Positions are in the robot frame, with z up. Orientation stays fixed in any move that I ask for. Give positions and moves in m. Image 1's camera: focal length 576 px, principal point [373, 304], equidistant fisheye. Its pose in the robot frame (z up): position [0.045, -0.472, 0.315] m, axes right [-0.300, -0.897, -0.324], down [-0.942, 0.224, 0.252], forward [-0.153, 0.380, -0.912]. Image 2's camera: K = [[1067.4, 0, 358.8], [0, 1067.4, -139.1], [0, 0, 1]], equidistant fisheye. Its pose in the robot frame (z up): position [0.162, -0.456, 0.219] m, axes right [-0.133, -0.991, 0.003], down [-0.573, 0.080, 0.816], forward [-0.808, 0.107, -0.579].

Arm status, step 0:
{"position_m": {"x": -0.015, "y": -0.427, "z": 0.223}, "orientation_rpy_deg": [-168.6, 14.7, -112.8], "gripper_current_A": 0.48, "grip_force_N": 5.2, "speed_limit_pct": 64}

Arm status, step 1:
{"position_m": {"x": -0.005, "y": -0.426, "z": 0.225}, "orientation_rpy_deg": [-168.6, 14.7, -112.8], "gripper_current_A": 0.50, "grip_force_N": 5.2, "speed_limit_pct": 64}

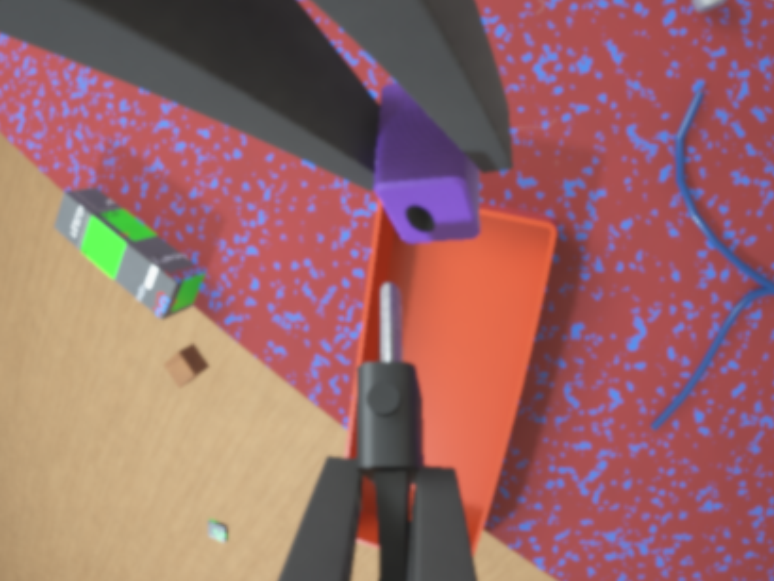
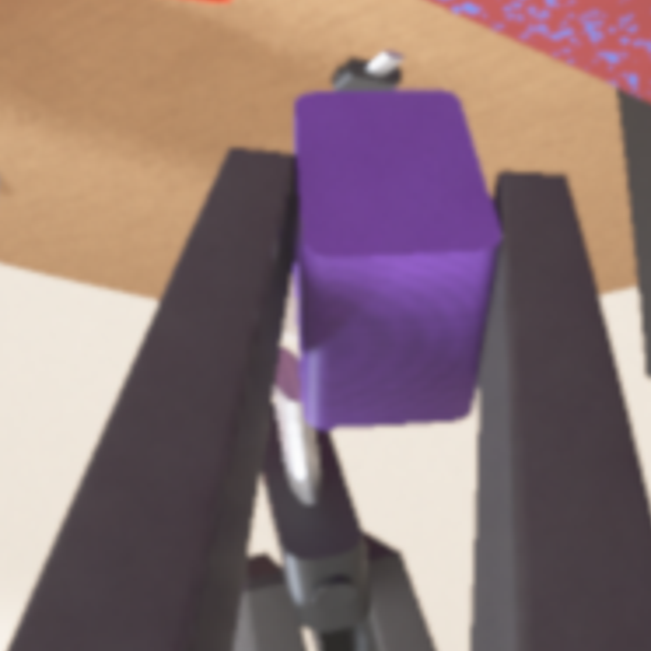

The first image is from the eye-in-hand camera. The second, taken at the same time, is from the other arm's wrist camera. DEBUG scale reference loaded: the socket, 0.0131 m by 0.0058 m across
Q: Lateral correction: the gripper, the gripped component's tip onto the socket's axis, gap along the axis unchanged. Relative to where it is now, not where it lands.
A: {"x": 0.002, "y": -0.008, "z": 0.005}
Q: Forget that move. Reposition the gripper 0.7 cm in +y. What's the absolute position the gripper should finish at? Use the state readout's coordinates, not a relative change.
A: {"x": -0.005, "y": -0.419, "z": 0.225}
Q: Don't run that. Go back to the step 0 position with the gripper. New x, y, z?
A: {"x": -0.015, "y": -0.427, "z": 0.223}
